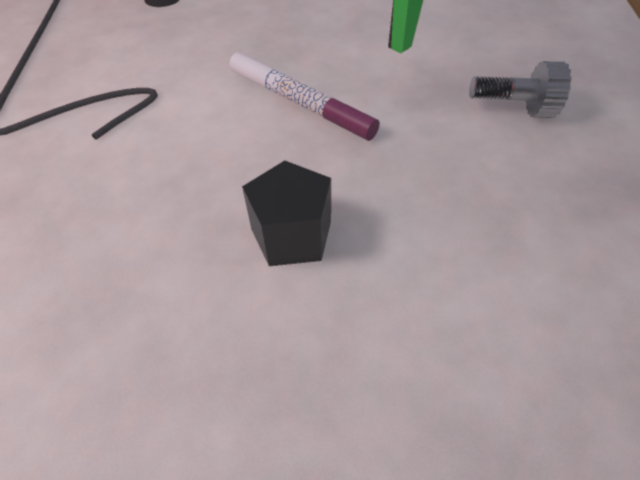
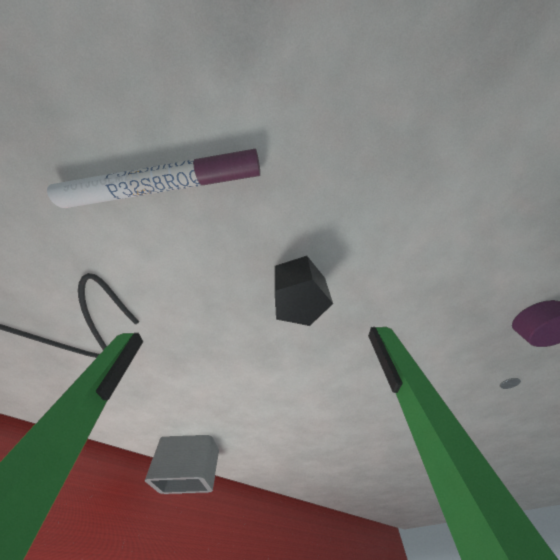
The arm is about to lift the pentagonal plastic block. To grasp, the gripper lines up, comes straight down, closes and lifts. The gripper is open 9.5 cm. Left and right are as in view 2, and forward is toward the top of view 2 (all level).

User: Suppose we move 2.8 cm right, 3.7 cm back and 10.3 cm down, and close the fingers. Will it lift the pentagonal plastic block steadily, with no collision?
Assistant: Yes

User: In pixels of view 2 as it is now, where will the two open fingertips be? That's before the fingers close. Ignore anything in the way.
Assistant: (244, 274) and (351, 271)

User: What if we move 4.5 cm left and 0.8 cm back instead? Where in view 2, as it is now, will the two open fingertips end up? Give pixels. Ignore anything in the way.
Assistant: (44, 350) and (262, 345)

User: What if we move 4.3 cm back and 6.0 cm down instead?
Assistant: (200, 313) and (328, 310)

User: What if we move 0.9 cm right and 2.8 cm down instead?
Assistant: (185, 294) and (368, 289)

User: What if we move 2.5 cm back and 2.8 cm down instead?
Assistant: (179, 328) and (343, 324)

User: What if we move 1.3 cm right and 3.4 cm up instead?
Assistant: (131, 426) and (452, 417)

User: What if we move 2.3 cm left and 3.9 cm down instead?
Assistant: (133, 282) and (304, 278)

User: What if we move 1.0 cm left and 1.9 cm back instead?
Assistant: (133, 364) and (338, 358)
